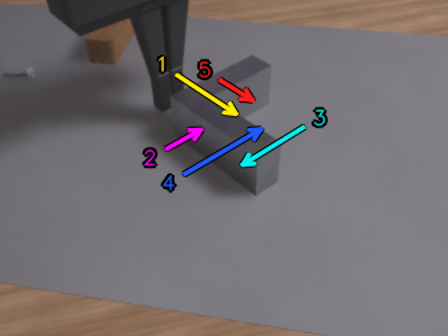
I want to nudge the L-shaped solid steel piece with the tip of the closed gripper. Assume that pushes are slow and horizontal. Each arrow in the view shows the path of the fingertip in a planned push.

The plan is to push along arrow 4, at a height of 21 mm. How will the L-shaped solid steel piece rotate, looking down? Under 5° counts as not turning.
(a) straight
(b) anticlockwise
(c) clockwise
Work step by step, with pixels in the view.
The push goes from (184, 174) to (260, 129).
In the view, it goes mostly right.
The center of mass is at (227, 120). Projected to the push's height, it's at (227, 113).
The push's line passes below the center of mass.
Pushing right, below the center of mass, turns it counterclockwise.
Answer: b
